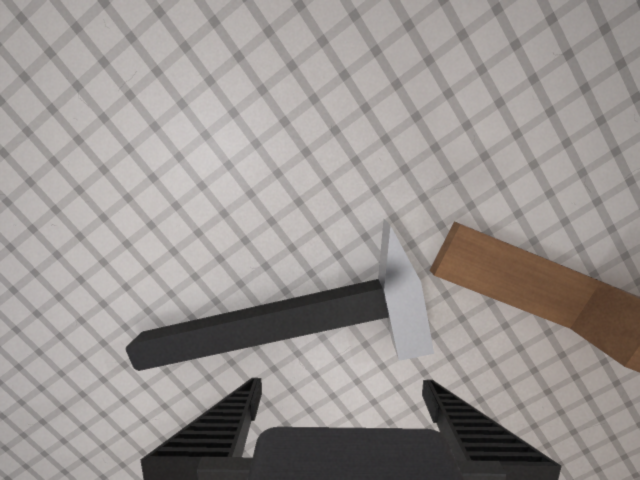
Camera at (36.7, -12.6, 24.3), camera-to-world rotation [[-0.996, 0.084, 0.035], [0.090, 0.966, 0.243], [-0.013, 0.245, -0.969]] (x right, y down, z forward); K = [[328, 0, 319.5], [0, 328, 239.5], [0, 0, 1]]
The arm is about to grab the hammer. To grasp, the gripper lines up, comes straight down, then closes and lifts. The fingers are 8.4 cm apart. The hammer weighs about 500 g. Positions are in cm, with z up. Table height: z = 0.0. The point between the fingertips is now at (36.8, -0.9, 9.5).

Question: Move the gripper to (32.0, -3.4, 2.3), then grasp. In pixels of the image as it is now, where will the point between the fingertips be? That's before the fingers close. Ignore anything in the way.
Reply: (400, 284)

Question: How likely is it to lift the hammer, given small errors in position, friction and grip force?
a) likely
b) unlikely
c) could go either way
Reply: a

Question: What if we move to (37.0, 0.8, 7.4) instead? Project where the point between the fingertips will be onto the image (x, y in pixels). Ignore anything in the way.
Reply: (339, 387)
